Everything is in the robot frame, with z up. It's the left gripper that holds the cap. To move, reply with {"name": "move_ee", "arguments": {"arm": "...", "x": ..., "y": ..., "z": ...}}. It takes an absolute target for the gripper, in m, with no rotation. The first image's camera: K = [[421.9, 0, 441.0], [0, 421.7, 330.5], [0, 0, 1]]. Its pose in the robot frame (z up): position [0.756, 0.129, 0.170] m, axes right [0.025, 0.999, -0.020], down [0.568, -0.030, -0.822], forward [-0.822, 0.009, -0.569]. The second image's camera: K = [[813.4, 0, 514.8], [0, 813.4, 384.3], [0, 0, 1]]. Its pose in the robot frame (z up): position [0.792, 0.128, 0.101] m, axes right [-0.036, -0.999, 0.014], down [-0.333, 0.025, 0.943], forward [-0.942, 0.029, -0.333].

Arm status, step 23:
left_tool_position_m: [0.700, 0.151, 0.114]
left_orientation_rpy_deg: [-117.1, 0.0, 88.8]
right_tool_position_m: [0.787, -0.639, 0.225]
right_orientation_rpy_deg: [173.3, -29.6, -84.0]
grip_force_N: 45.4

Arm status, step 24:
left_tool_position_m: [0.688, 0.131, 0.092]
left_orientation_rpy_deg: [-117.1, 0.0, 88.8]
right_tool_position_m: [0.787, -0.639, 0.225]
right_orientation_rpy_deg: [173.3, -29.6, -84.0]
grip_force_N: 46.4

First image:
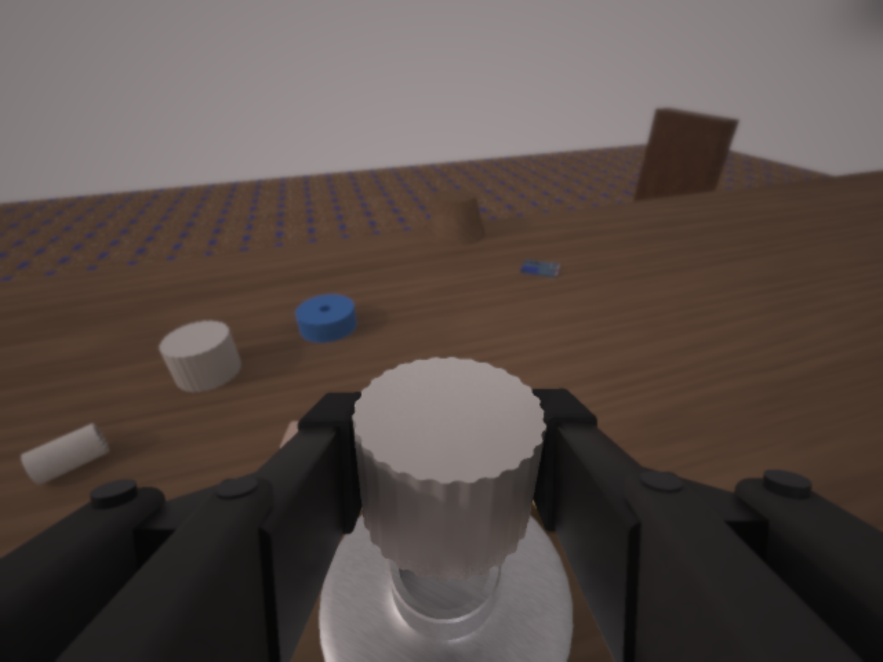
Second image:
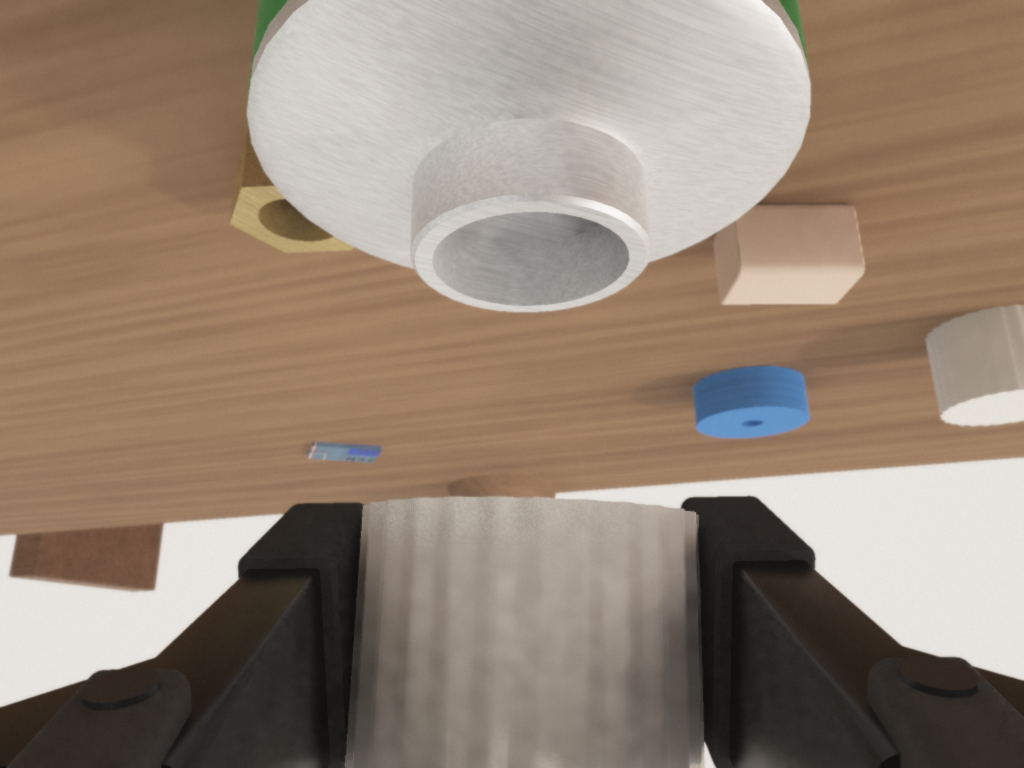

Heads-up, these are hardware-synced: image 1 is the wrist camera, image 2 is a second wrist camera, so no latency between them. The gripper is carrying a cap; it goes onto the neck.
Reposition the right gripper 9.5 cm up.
{"name": "move_ee", "arguments": {"arm": "right", "x": 0.787, "y": -0.639, "z": 0.320}}
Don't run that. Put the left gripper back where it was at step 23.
{"name": "move_ee", "arguments": {"arm": "left", "x": 0.700, "y": 0.151, "z": 0.114}}
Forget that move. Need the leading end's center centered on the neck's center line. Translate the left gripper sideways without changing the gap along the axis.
{"name": "move_ee", "arguments": {"arm": "left", "x": 0.684, "y": 0.130, "z": 0.092}}
